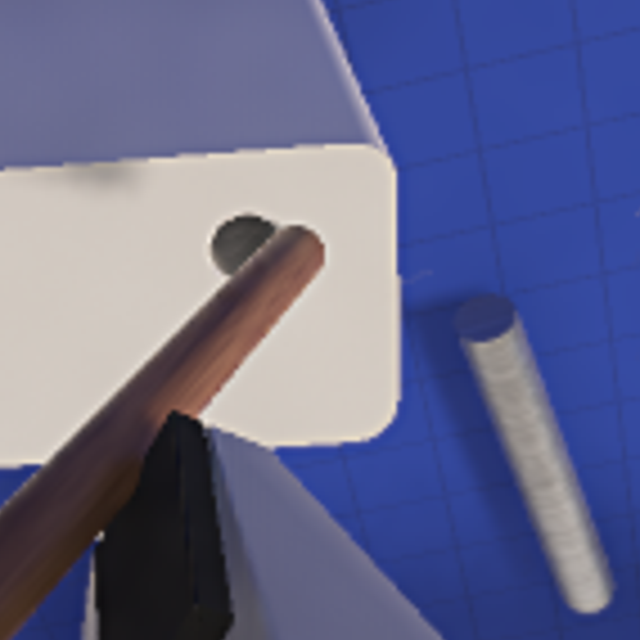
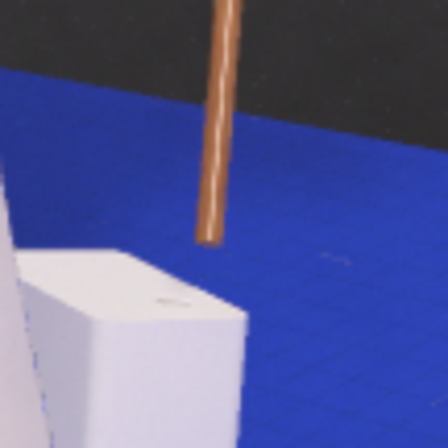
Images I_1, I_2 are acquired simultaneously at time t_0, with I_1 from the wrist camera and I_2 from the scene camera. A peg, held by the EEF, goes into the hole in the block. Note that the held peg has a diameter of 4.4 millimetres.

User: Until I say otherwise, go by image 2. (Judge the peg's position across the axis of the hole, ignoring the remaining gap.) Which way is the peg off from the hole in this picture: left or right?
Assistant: right
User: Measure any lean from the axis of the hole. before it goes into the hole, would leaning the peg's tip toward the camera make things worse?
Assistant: yes
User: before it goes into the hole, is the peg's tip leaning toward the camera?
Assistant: yes
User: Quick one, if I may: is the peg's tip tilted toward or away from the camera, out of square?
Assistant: Toward
